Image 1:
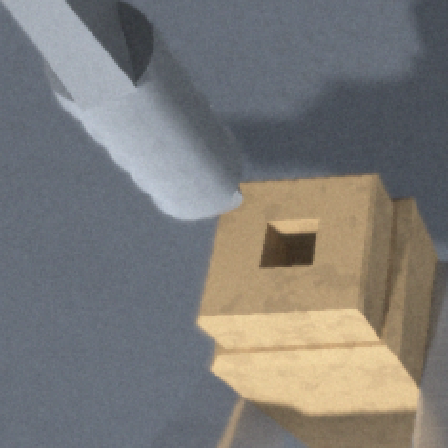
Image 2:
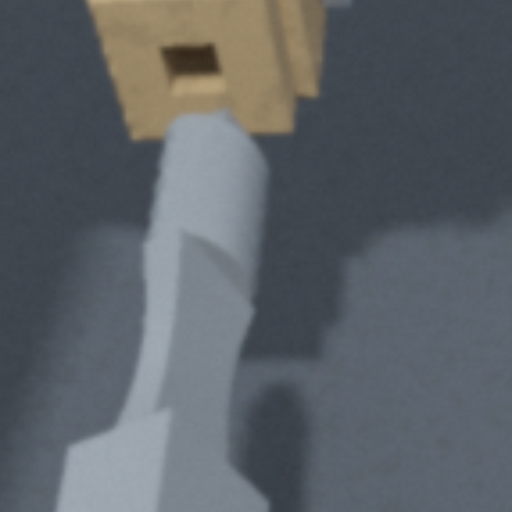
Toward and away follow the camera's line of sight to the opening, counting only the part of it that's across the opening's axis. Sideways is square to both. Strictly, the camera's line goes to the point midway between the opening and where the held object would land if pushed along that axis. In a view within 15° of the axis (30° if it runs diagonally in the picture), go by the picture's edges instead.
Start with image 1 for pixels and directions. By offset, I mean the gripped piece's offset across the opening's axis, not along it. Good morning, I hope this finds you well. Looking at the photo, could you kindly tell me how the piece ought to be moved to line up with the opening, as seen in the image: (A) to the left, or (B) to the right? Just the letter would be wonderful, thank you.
B
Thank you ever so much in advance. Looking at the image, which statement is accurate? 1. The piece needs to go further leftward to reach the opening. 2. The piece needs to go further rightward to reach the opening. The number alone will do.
2
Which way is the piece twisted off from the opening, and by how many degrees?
Counterclockwise, 23.7°
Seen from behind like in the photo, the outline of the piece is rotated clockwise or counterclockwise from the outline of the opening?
counterclockwise
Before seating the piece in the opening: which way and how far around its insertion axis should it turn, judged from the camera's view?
clockwise 23.7°
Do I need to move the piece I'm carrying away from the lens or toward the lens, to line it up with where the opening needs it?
I need to move it toward the lens.
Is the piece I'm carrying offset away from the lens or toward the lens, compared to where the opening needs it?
It's offset away from the lens.
